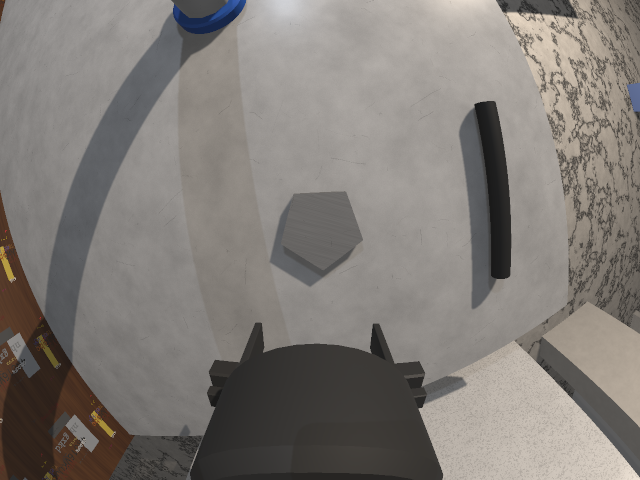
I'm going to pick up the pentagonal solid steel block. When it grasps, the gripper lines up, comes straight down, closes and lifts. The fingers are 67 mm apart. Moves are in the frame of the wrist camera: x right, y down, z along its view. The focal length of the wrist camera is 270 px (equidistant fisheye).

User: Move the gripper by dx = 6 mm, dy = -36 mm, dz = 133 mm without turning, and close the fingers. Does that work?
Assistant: No

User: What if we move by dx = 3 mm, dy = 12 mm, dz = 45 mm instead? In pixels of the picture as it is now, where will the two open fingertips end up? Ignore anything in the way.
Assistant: [279, 330] and [364, 330]

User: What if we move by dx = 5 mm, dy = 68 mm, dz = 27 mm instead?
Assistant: [281, 401] and [366, 400]

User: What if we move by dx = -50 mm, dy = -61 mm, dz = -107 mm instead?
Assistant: [42, 232] and [230, 230]

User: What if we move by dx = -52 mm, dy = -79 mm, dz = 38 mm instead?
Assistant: [207, 213] and [293, 213]

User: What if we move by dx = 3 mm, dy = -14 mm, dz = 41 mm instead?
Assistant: [277, 299] and [366, 300]

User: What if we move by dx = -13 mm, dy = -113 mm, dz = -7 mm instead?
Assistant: [240, 150] and [352, 149]

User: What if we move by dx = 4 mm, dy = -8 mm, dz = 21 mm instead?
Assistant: [274, 314] and [370, 314]

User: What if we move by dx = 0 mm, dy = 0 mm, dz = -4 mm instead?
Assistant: [262, 337] and [372, 338]
